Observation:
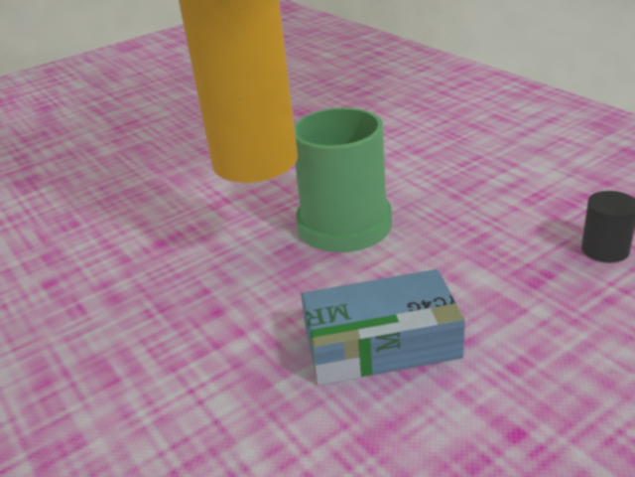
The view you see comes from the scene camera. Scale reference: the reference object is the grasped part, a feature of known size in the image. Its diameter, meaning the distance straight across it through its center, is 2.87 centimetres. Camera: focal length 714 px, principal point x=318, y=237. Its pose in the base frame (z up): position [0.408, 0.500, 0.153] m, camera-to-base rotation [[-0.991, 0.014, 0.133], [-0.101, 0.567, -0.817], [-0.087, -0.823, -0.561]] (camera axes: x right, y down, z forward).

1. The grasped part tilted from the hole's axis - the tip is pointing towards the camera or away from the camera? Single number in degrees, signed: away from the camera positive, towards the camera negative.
2.5
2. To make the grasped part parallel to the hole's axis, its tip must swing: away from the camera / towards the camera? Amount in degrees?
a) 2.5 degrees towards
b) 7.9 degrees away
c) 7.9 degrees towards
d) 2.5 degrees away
a
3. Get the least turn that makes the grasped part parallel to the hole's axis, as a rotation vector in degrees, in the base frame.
[2, 0, 0]
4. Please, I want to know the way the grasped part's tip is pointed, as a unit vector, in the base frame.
[0.01, -0.04, -1.00]
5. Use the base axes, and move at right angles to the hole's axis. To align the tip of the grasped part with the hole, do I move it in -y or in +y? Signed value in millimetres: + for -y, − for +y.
24.6
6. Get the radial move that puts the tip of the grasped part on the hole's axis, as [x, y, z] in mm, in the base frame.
[-25.5, -24.6, 0.0]
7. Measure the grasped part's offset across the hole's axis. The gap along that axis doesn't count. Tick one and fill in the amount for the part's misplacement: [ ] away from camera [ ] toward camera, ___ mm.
Toward camera, 19.7 mm
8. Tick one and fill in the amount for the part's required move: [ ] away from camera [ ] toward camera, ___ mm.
Away from camera, 19.7 mm
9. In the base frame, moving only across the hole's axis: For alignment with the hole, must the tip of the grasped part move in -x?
yes
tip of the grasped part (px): x=254, y=159
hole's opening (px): x=336, y=126
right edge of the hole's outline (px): x=377, y=121
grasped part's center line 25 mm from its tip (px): x=243, y=90
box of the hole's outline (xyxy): [296, 109, 378, 145]
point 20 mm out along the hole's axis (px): x=332, y=73
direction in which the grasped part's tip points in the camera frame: [0.09, 0.80, 0.60]
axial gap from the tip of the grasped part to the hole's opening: 0.8 mm
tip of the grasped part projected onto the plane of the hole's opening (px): x=255, y=161
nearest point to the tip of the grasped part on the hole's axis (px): x=336, y=124
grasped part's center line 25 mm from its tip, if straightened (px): x=244, y=89
